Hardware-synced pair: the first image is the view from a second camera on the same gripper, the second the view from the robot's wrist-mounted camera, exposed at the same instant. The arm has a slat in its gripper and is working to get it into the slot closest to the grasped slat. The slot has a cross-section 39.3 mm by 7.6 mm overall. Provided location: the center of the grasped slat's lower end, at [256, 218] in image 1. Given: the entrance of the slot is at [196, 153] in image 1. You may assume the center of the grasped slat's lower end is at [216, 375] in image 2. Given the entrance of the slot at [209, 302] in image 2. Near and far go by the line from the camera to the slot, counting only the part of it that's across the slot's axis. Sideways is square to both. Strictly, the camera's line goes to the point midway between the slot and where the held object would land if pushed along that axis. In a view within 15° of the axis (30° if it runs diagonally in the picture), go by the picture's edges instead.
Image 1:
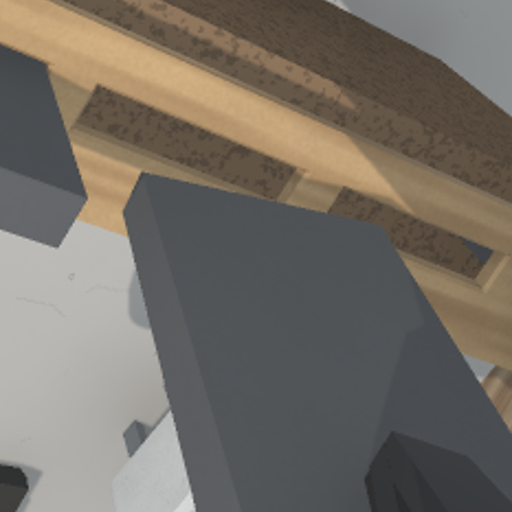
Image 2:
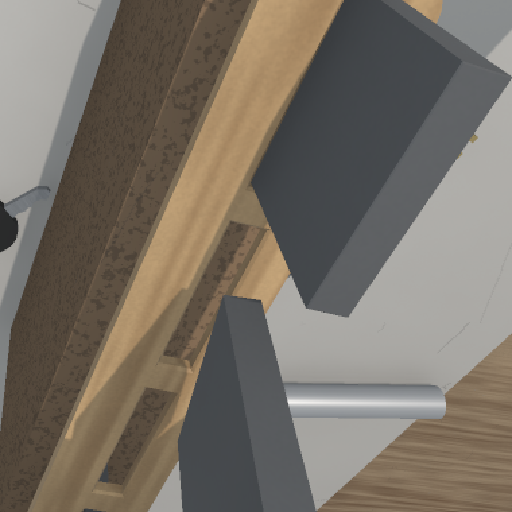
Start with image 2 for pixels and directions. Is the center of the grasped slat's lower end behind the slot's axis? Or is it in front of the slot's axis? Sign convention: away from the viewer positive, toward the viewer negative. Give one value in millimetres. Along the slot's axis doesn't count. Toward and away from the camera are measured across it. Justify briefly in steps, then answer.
Image 2: leading end at [216, 375], slot at [209, 302]
Image 1: leading end at [256, 218], slot at [196, 153]
Let g be the gap along the axis, d the offset away from image 2's camera, and s the offset to the right in image 2
s ≈ -2.3 mm
In image 2 it looks 13.3 mm out along the axis: 0.69 g + 0.73 d + 0.01 s = 13.3
In image 1 it looks 3.0 mm across the axis (right is positive): 0.91 d + 0.4 s = 3.0
Solving: g = 14.8 mm, d = 4.3 mm
Answer: 4.3

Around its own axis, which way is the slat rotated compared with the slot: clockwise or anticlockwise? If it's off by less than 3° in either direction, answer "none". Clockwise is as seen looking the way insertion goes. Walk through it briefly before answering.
Across its leading end, its midline runs from [198, 372] to [233, 377]
Matched to the slot, that would run from [199, 370] to [232, 379]
So it's rolled about 9° anticlockwise
Answer: Anticlockwise

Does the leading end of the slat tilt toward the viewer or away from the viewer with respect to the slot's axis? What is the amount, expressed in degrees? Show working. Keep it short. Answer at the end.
If it were straight, the slat would be seen about 49° from end-on
It's seen about 46° from end-on
Its back end leans 49 - 46 = 3° toward the viewer, so its leading end points away from the viewer
Answer: Away, 3°

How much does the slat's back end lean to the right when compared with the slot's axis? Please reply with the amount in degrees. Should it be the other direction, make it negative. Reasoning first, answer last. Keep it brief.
Leading end at [216, 375]
20 mm back along its center line: [229, 466]
If it were straight, that would be at [238, 469]
The difference has a component of 8.3 px to the left
At about 6.16 px/mm, that's 8.3 / 6.16 = 1.3 mm
Its back end leans asin(1.3 / 20) = 4° that way, so its leading end points to the right
Answer: -4
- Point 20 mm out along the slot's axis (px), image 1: [240, 232]
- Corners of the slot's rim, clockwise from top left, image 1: [99, 87], [307, 173], [282, 212], [73, 130]
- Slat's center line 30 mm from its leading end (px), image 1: [336, 396]
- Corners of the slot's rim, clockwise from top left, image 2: [231, 222], [268, 231], [191, 371], [159, 364]
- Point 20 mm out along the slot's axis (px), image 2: [229, 378]
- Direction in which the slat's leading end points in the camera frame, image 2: [0.04, -0.50, 0.87]
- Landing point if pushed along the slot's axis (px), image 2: [202, 319]
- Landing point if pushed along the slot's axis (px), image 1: [222, 161]
